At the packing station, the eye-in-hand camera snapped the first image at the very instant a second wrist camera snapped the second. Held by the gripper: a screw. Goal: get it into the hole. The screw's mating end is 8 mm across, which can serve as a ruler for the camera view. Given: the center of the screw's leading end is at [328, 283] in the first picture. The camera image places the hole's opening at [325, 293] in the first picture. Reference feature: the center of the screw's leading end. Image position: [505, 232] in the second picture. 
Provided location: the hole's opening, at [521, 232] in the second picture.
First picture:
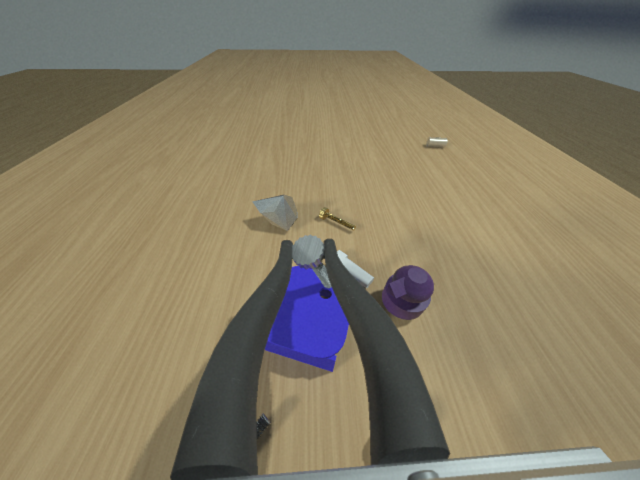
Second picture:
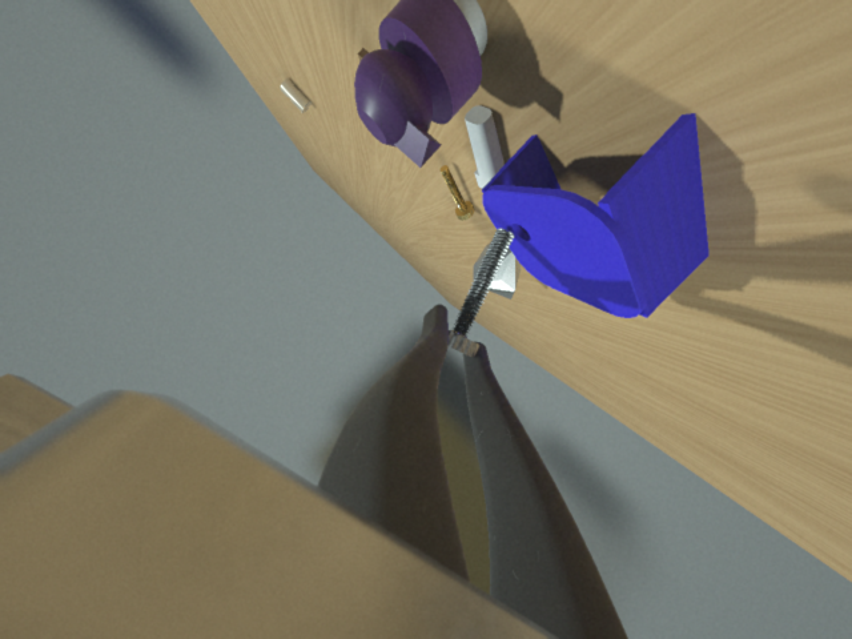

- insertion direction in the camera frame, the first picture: [-0.01, 0.67, 0.74]
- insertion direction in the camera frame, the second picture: [0.69, -0.73, -0.05]
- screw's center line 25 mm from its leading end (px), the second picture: [480, 287]
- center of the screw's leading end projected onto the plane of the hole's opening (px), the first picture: [328, 285]

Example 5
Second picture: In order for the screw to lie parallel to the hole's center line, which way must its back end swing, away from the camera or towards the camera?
away

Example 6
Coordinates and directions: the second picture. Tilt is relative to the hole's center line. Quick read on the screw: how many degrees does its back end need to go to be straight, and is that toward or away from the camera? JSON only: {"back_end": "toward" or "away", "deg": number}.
{"back_end": "away", "deg": 4}
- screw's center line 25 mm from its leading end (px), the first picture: [319, 269]

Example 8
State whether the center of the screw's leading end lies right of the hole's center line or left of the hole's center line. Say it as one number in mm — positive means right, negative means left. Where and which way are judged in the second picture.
-5
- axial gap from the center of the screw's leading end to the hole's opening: 2 mm

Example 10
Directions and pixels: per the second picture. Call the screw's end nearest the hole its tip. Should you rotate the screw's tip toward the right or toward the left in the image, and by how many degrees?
Toward the right, 18°

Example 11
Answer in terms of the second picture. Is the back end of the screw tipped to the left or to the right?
right
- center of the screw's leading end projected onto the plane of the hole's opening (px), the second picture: [509, 228]

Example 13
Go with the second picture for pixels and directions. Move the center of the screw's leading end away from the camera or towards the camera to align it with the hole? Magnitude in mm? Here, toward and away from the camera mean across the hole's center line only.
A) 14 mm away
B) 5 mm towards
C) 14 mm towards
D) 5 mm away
B

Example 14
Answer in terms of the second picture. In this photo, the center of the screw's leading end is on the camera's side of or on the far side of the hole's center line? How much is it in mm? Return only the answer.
5 mm to the far side
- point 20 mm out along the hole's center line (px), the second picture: [486, 269]
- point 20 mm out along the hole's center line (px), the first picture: [326, 278]

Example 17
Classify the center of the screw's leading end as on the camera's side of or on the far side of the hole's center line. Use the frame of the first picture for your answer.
far side

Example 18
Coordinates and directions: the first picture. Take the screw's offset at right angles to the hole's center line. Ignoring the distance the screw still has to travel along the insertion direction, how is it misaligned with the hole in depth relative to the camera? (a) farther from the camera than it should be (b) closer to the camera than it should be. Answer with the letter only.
a

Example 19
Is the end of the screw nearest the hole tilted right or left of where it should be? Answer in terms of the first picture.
right

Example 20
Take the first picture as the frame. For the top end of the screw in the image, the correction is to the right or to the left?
right
